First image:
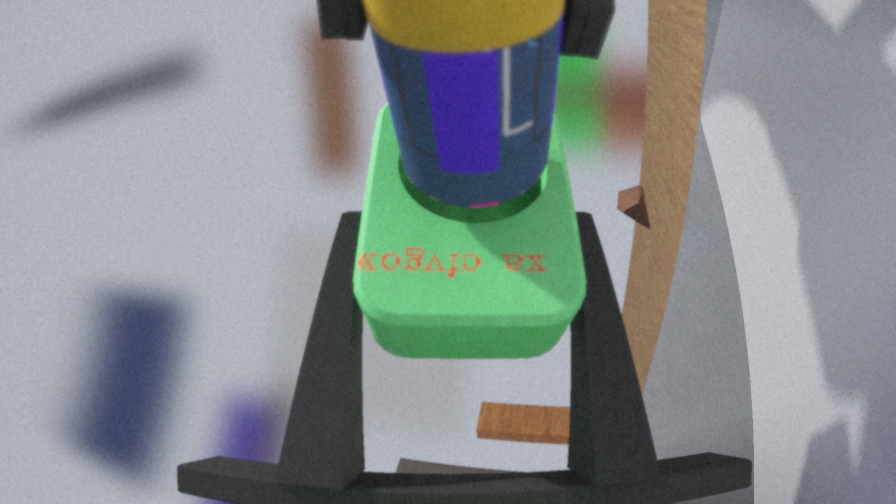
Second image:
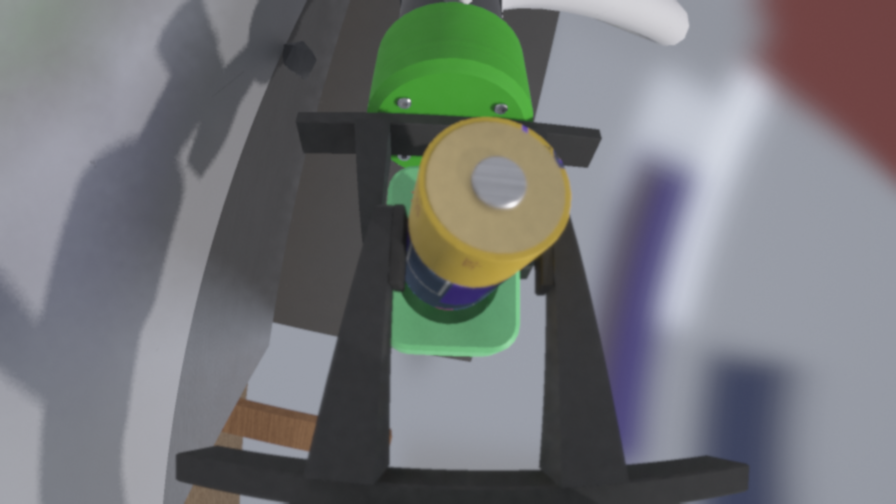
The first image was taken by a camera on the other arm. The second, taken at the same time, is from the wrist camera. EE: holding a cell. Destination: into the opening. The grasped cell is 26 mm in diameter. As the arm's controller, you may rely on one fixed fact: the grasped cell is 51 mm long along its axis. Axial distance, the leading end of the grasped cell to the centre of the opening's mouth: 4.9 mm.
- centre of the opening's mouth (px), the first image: [473, 161]
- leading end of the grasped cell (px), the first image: [475, 150]
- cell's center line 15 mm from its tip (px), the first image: [470, 84]
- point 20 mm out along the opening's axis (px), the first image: [478, 76]
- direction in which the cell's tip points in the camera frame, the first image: [0.08, 0.50, 0.86]
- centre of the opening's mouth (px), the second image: [448, 272]
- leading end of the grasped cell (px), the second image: [450, 261]
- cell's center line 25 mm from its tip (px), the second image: [468, 231]
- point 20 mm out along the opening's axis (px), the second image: [455, 252]
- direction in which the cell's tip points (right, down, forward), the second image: [-0.16, 0.26, 0.95]
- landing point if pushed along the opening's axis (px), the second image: [448, 266]
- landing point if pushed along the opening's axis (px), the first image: [474, 168]
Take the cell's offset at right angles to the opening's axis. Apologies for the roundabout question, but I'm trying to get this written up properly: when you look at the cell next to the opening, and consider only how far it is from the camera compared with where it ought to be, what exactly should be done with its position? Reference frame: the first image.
Move it farther from the camera
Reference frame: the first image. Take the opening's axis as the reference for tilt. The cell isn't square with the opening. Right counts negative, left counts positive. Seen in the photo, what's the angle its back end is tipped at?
5°
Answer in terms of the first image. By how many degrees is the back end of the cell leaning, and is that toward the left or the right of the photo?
5°, toward the left.
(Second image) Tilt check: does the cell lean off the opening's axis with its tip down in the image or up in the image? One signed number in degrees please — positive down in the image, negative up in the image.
0
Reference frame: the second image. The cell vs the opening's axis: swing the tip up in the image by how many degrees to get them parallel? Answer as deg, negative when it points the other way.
0
